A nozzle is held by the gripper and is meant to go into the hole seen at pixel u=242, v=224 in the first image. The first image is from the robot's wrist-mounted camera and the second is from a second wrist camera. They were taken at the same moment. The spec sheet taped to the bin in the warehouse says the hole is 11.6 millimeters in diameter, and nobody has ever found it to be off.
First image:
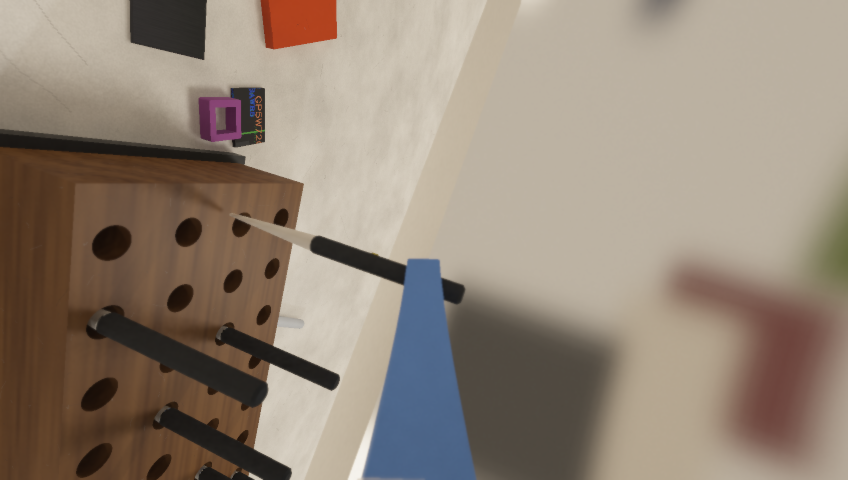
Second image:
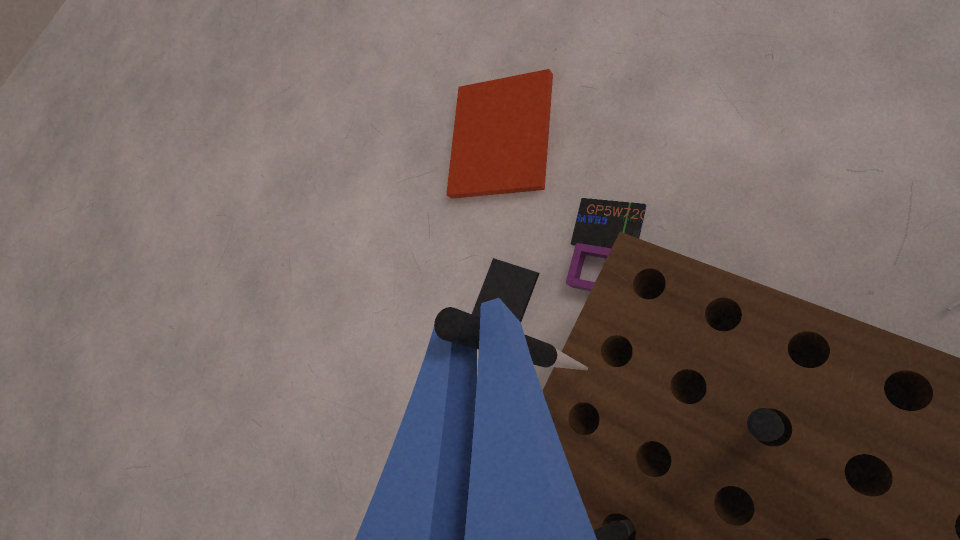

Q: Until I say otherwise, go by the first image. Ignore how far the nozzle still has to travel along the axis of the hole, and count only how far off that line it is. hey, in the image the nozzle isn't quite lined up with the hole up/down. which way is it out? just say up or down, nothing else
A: up

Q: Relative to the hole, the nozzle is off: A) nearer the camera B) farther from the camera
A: A

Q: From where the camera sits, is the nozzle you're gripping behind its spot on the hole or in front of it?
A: In front
